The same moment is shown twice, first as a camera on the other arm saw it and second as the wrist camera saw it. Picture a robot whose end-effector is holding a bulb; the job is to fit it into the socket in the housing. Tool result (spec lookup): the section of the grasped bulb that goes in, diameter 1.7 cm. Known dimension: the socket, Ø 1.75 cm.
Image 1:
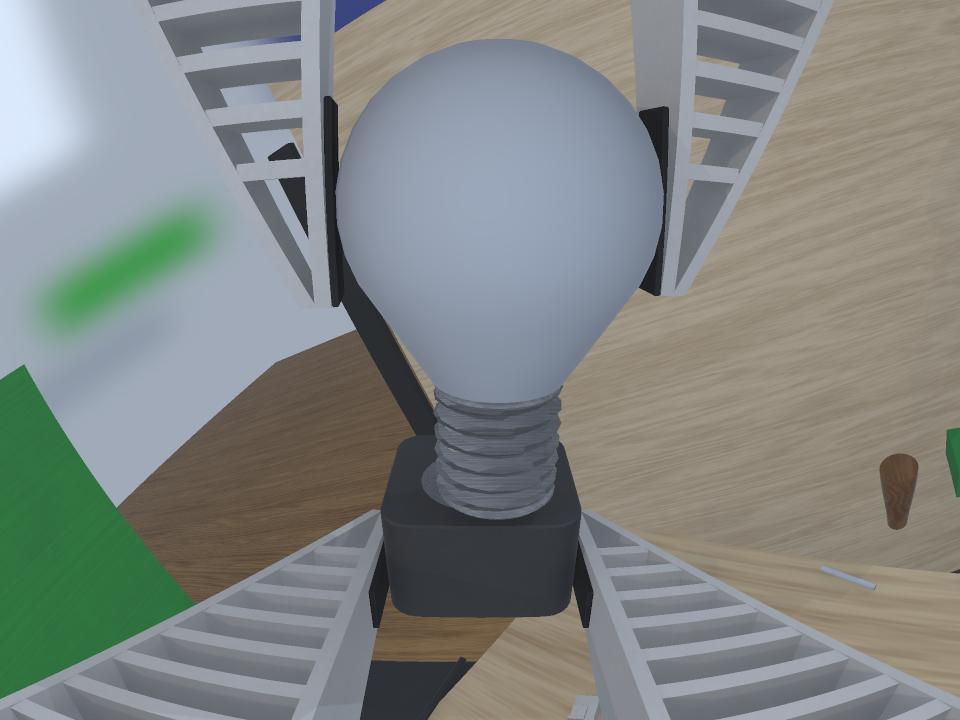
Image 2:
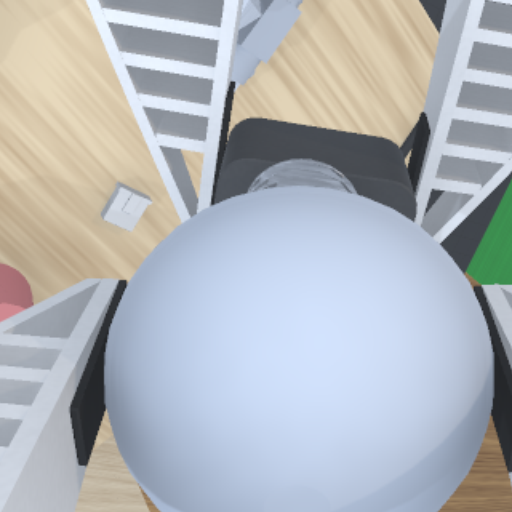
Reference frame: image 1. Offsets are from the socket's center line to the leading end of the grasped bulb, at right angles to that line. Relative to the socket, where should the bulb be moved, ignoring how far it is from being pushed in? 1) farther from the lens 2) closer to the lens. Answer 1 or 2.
1
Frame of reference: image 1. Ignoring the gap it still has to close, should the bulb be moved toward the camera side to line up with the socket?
No
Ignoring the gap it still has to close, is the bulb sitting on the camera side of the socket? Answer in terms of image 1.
Yes
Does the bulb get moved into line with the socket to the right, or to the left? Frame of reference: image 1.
left
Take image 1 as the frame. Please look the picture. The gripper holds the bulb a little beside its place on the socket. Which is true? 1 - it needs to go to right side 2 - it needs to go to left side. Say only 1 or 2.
2
